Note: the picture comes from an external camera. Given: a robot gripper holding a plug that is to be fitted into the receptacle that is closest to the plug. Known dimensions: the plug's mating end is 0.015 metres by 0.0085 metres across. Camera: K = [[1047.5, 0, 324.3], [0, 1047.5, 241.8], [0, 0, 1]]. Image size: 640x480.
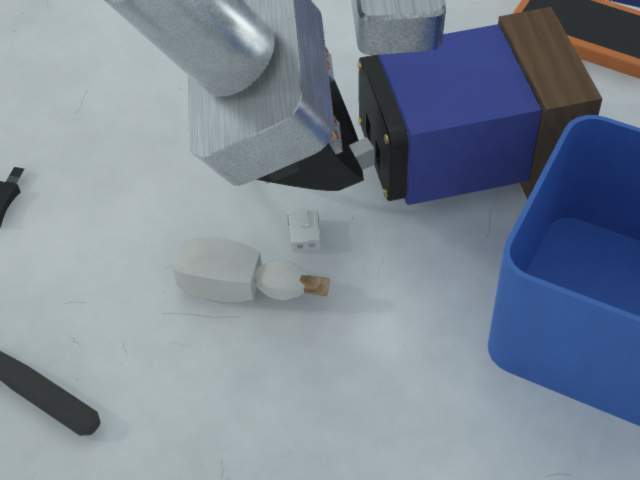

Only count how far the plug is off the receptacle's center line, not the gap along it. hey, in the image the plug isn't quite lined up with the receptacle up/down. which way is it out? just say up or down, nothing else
up
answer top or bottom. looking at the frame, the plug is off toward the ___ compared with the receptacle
top
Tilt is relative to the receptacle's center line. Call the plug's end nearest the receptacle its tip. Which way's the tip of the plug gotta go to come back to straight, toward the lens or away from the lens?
Toward
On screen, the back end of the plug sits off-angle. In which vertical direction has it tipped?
Down
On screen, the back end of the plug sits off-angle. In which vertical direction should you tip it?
Up
